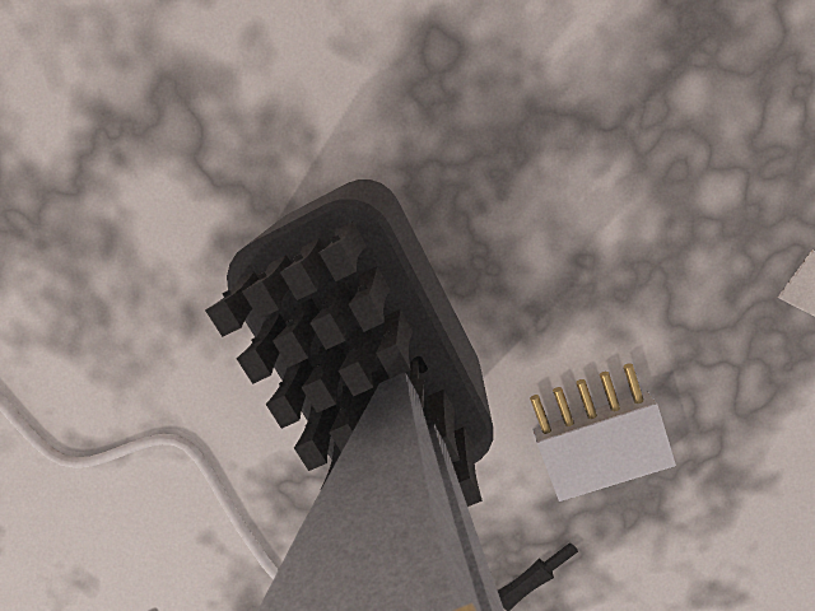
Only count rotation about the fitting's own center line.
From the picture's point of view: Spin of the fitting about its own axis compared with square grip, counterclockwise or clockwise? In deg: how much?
28° clockwise
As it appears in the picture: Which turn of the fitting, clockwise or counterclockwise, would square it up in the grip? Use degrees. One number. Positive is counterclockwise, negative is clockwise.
28
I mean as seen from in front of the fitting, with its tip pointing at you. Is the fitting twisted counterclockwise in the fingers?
Yes
